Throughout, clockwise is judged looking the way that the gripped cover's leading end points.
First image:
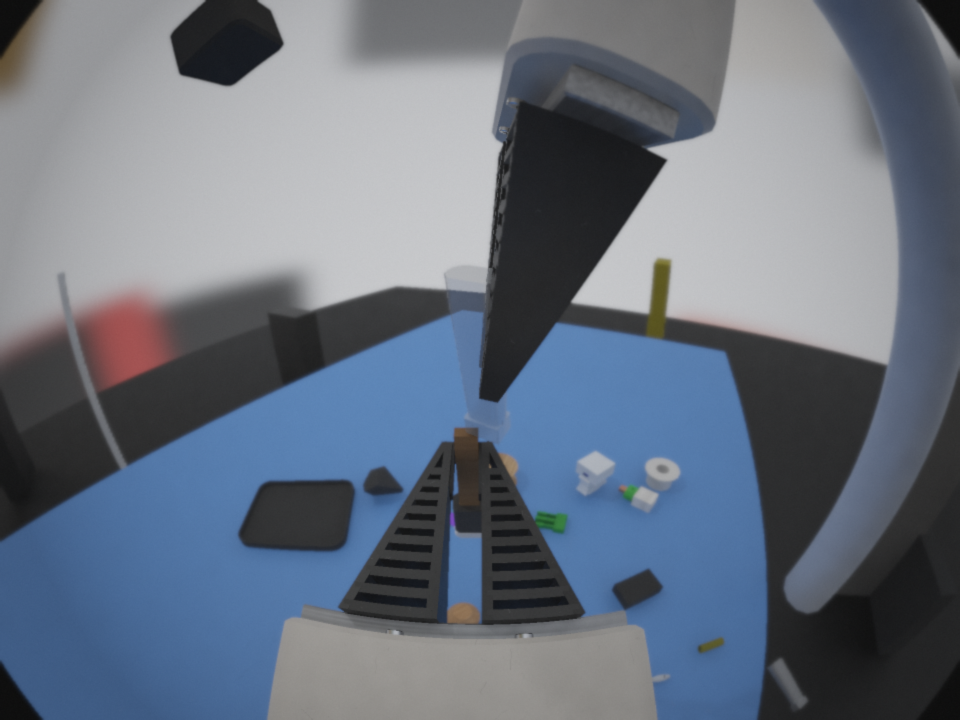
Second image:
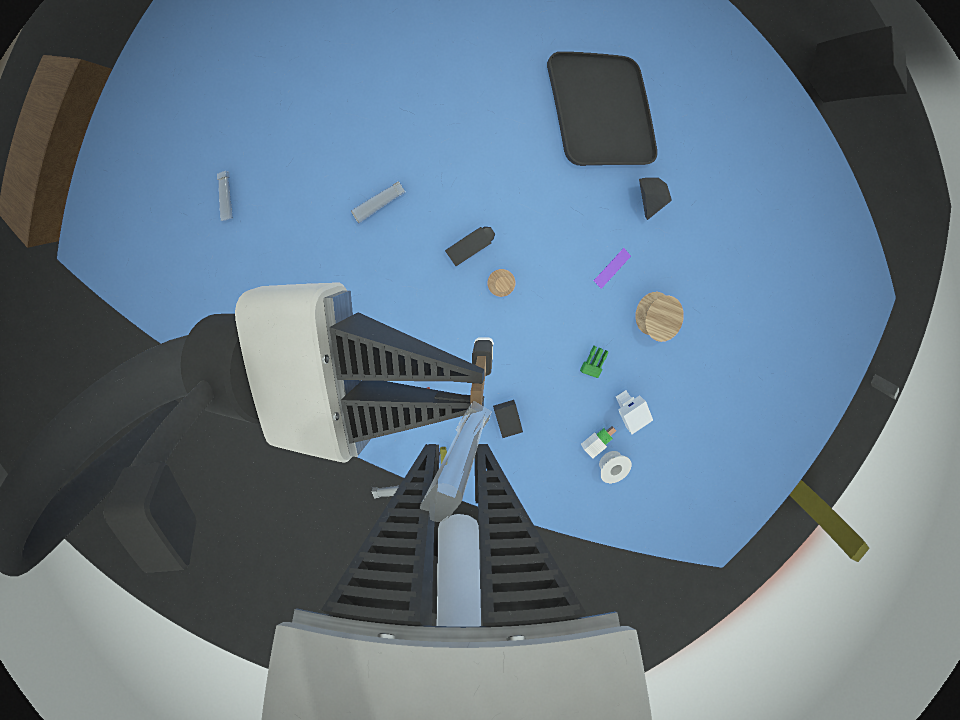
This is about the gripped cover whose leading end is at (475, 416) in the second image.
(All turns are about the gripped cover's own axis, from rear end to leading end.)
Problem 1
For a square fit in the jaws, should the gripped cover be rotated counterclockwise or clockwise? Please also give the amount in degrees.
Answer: Counterclockwise, 30°
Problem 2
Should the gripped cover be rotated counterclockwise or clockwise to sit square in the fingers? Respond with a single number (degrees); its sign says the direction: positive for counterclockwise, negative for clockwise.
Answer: 30
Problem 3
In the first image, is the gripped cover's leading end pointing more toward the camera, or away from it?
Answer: Away
